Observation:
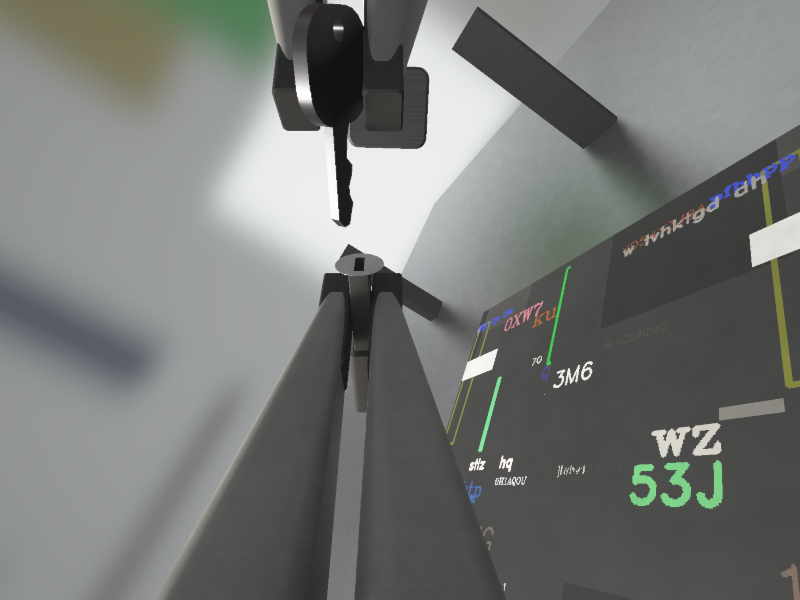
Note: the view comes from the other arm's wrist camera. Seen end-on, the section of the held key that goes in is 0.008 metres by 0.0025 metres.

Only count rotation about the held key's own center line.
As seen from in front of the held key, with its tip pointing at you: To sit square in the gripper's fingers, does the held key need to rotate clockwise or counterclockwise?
clockwise
